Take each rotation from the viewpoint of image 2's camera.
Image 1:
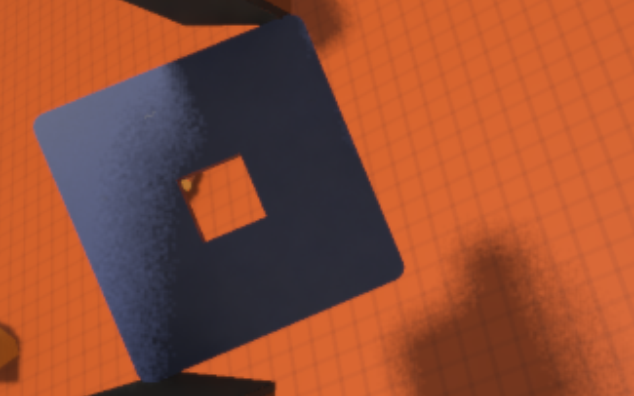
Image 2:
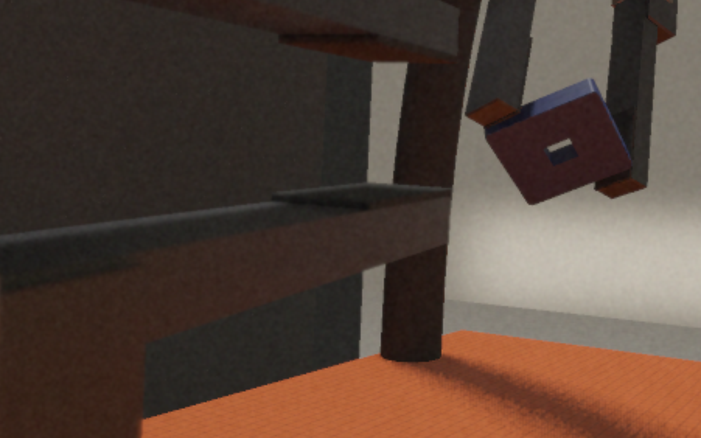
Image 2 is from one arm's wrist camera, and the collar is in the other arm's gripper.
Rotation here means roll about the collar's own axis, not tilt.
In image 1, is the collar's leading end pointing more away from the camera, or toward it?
Away
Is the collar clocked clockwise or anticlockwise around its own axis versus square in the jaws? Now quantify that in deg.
25° clockwise
